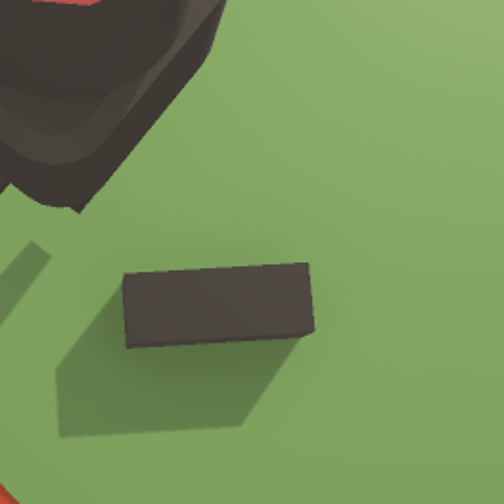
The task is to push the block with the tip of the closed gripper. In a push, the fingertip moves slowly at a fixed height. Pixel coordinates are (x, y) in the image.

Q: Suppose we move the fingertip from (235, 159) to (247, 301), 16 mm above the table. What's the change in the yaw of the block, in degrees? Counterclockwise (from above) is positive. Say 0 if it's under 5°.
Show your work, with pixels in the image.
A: In the image, it goes mostly down.
The center of mass is at (214, 306).
The push's line passes right of the center of mass.
Pushing down, right of the center of mass, turns it clockwise.
Answer: -28
